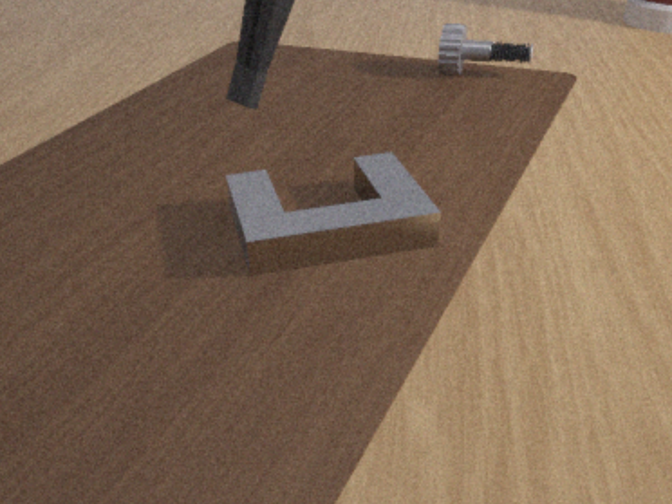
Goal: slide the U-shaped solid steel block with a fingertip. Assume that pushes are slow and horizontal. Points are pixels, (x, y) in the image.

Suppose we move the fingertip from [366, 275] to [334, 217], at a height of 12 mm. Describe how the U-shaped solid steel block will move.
It slides along with almost no turn.
